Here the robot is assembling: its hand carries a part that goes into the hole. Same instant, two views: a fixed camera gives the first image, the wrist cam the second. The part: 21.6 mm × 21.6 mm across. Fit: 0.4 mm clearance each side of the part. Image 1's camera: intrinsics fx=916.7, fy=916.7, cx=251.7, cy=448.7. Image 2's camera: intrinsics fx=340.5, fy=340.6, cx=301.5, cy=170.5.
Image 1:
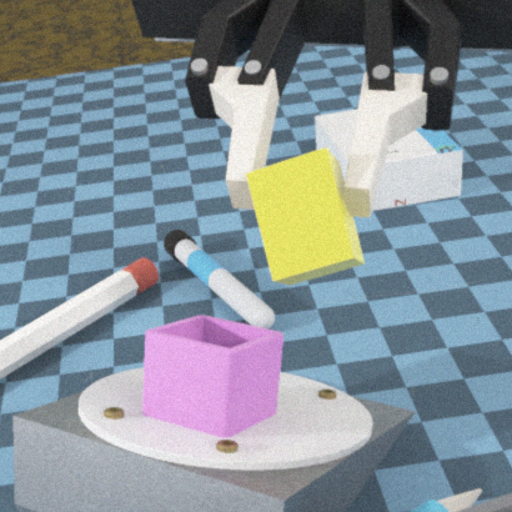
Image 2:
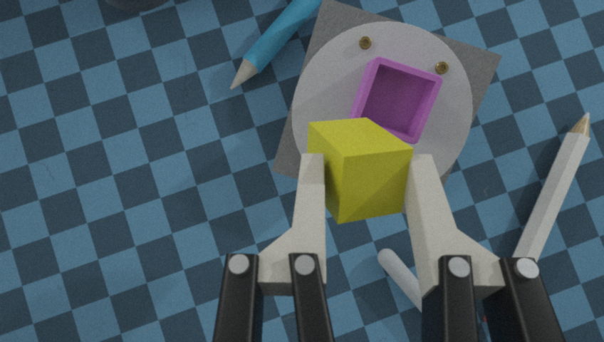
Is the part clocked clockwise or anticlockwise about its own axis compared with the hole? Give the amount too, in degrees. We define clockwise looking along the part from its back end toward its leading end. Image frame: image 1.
anticlockwise, 17°
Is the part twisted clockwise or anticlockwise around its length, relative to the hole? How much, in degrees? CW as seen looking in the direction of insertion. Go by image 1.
anticlockwise, 17°
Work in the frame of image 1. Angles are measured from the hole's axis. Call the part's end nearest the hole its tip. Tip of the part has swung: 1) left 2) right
2
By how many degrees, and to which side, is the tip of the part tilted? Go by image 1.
19° to the right
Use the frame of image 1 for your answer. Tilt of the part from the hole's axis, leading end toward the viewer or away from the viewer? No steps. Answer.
toward
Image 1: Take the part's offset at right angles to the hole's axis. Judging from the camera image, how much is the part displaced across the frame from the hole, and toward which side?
26 mm toward the right
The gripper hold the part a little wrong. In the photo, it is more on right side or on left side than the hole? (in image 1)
Right side
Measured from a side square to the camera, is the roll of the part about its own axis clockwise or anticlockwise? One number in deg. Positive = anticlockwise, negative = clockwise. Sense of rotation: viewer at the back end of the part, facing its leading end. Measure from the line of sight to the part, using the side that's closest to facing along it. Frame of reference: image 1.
-9
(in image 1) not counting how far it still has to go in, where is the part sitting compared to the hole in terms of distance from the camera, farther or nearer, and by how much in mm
farther, 11 mm
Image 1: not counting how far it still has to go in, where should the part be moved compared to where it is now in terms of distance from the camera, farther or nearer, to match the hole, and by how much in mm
nearer, 11 mm
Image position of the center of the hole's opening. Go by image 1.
[216, 331]
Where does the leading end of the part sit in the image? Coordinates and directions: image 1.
[320, 272]
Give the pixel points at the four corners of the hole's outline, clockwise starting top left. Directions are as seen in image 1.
[156, 330], [203, 317], [273, 332], [229, 348]
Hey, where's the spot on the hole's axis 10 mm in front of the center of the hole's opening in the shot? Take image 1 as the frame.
[218, 293]
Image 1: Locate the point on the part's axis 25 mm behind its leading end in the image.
[297, 179]
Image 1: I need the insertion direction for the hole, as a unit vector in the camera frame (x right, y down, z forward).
[-0.08, 0.93, 0.36]
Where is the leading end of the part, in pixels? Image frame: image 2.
[335, 148]
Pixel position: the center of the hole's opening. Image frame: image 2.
[396, 101]
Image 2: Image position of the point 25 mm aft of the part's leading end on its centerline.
[369, 181]
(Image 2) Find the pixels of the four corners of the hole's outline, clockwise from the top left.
[379, 63], [435, 81], [413, 137], [359, 120]
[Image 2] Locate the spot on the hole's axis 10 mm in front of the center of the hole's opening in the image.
[402, 102]
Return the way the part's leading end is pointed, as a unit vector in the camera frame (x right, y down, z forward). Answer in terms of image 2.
[-0.32, -0.44, 0.84]
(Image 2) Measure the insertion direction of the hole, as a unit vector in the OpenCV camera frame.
[0.07, -0.25, 0.97]
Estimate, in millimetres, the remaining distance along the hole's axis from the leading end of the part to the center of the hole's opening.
16 mm
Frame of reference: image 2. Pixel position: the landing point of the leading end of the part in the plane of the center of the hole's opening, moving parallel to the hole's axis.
[334, 141]
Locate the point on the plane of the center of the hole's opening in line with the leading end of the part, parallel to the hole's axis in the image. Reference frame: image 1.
[314, 330]
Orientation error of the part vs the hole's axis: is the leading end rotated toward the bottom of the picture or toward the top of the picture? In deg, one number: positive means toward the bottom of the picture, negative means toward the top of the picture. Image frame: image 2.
-13
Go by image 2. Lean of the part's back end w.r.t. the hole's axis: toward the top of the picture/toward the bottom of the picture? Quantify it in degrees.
down, 13°
